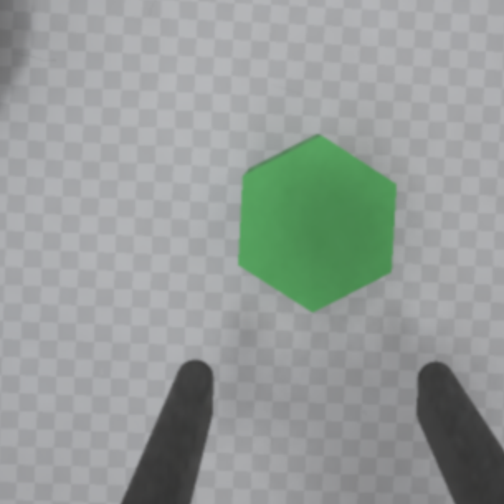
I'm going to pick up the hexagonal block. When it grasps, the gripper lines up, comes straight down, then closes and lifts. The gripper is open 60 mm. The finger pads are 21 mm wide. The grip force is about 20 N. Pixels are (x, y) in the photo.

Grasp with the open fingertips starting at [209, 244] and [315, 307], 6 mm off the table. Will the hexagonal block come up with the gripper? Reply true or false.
false
